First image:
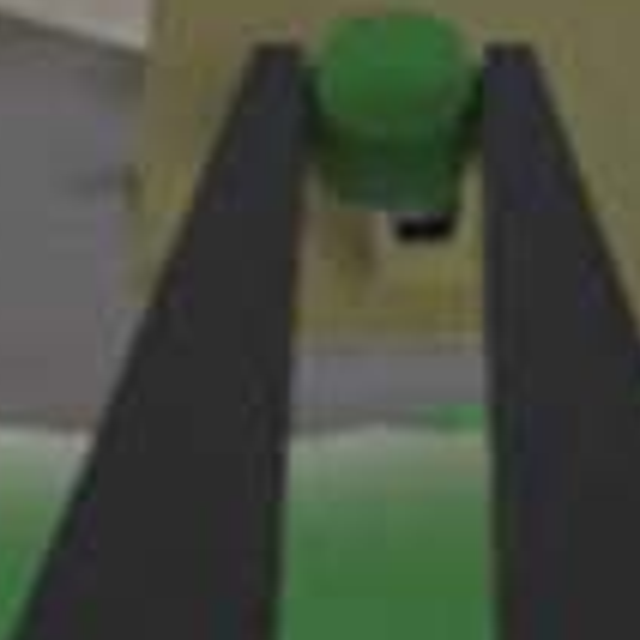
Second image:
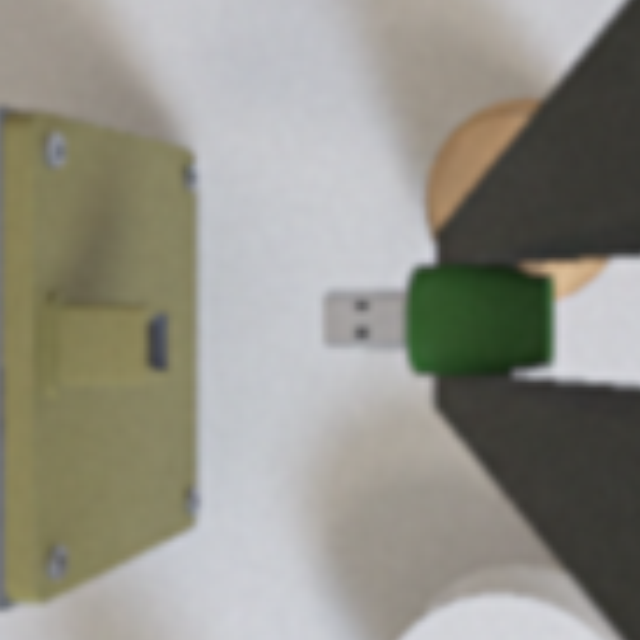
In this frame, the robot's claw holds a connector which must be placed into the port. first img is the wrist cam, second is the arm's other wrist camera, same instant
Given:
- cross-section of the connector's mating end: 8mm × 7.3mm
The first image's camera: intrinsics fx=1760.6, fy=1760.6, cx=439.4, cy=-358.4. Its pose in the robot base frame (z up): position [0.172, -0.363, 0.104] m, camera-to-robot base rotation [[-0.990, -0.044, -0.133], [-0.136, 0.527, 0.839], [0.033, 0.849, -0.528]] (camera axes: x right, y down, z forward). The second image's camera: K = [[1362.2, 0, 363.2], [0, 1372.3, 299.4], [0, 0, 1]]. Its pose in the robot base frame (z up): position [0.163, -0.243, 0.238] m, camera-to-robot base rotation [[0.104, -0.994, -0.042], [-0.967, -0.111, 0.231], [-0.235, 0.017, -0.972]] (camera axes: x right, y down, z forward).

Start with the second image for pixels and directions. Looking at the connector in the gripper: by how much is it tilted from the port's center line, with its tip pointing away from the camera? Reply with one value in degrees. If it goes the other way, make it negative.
0

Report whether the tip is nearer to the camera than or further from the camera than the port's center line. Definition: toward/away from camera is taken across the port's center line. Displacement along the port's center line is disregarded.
Nearer

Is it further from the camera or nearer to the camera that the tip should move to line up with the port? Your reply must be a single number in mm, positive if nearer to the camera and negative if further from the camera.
-4

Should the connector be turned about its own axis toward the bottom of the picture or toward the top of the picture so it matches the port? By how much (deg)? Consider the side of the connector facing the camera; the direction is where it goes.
Down, 2 degrees

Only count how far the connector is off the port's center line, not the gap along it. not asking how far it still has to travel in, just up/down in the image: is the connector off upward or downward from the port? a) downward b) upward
b
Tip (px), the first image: (392, 176)
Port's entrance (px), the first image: (424, 207)
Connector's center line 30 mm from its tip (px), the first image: (394, 75)
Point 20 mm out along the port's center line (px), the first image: (427, 155)
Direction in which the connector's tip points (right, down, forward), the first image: [-0.03, 0.53, 0.85]
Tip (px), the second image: (327, 319)
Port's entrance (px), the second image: (157, 343)
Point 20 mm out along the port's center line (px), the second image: (291, 344)
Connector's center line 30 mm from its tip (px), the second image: (548, 320)
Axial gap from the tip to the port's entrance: 26 mm
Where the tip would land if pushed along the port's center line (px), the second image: (147, 318)
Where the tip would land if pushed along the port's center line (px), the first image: (391, 242)
